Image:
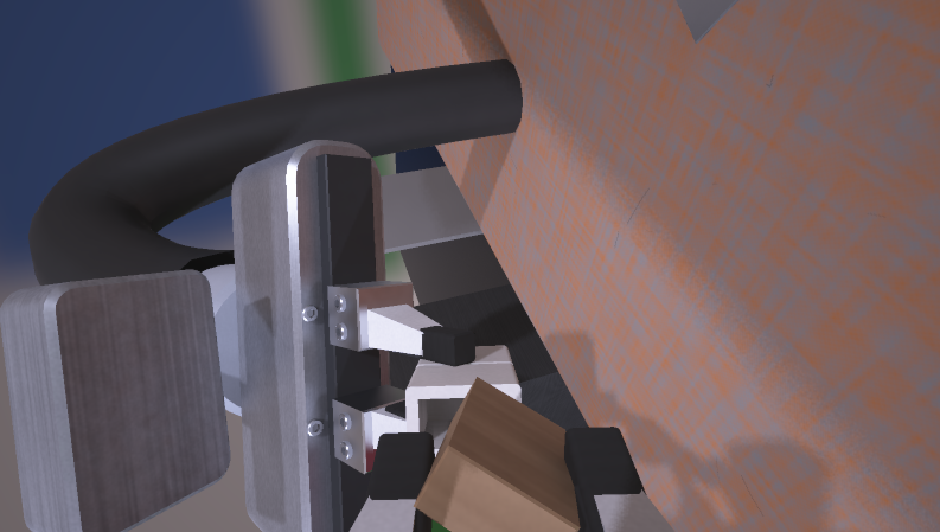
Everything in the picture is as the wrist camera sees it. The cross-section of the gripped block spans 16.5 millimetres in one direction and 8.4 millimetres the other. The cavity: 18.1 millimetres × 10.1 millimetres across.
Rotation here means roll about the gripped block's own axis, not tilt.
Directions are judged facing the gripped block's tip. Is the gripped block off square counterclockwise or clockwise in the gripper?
counterclockwise
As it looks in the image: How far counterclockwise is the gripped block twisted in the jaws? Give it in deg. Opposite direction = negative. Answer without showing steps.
-31
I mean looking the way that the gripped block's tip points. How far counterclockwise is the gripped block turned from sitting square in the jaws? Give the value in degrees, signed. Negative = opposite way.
-31
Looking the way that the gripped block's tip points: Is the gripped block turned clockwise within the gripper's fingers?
yes
